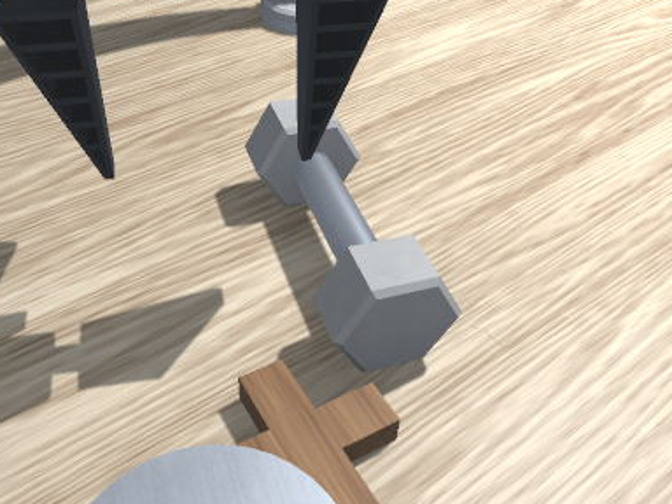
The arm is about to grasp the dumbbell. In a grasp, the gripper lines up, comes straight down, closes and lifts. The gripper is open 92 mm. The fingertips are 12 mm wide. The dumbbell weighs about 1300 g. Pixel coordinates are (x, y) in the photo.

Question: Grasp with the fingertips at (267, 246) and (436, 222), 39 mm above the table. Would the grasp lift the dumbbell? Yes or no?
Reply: No
